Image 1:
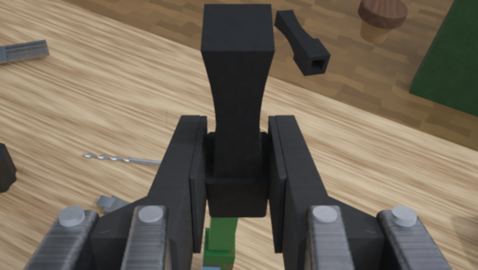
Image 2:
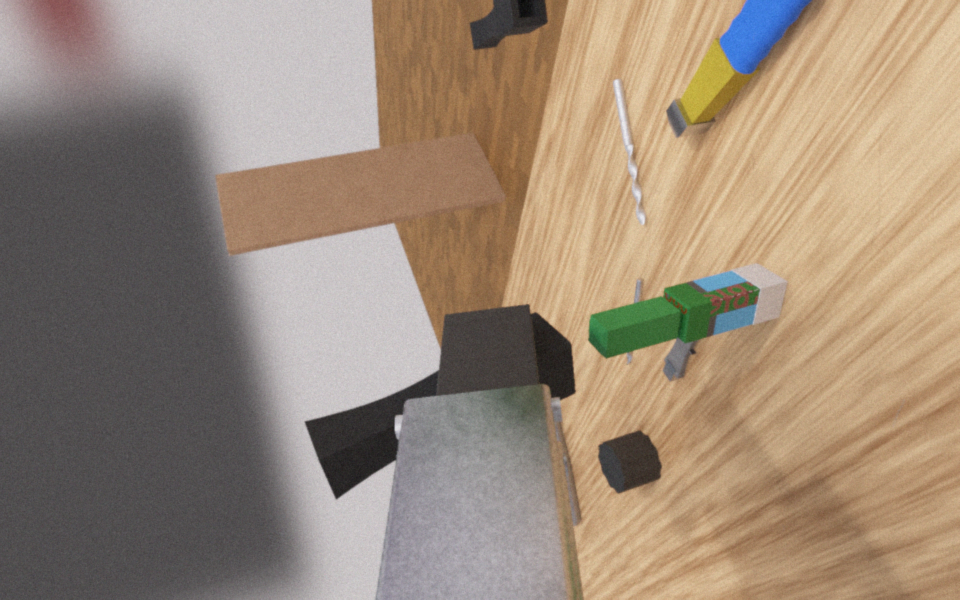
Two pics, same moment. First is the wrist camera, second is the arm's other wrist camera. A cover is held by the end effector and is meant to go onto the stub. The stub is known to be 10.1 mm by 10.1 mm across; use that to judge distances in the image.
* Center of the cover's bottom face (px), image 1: [237, 192]
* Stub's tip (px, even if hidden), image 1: [225, 204]
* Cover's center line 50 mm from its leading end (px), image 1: [237, 92]
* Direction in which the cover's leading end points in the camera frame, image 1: [0.00, 0.60, 0.80]
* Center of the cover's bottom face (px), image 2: [555, 351]
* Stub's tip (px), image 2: [594, 337]
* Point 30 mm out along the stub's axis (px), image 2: [502, 362]
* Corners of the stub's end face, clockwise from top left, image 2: [588, 321], [600, 334], [599, 353], [588, 341]
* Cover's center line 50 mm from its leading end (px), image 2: [393, 426]
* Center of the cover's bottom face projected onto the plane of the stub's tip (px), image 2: [603, 338]
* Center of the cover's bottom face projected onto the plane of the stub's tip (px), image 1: [233, 217]
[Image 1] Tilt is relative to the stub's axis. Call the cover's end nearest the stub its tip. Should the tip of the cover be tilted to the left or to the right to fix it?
The tip should be tilted to the left.
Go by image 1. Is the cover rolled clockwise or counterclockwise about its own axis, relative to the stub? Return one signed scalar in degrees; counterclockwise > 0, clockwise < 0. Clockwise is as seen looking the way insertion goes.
0.0
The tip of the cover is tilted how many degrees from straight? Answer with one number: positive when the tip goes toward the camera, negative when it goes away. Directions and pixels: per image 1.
-6.9°
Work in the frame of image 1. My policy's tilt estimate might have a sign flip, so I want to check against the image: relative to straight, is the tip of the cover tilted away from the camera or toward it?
The tip is tilted away from the camera.
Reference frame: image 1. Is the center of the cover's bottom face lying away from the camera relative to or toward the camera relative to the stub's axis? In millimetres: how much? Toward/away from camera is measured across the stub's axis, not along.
Toward, 4.9 mm
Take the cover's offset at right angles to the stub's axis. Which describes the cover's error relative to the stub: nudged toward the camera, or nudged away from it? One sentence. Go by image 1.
It's nudged toward the camera.
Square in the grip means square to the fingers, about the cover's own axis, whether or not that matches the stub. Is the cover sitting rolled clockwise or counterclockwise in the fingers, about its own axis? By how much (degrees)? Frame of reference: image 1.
0.0°
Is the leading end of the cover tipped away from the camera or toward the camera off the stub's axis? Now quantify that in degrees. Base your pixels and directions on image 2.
Away, 1.0°
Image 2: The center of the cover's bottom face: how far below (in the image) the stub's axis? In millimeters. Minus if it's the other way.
1.0
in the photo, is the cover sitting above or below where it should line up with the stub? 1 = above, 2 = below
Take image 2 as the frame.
2
